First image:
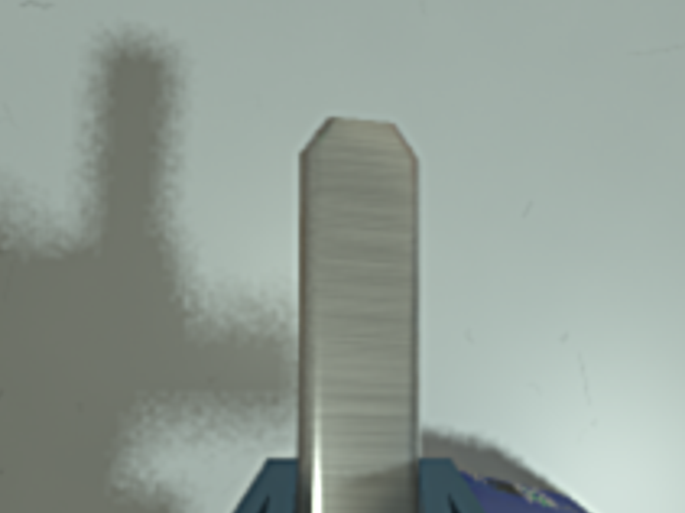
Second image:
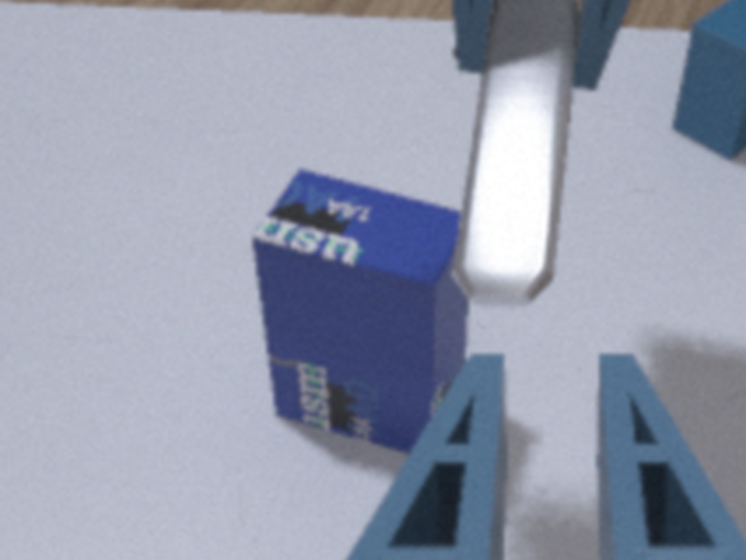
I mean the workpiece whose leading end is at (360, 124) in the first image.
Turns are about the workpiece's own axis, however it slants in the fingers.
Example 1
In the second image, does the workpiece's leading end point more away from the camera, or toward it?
Toward
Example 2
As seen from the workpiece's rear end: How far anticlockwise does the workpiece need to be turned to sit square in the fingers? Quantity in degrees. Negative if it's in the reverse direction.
14
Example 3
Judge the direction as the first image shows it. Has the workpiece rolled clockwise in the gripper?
Yes
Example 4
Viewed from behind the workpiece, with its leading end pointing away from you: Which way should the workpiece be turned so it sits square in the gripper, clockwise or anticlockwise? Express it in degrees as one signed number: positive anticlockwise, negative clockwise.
14
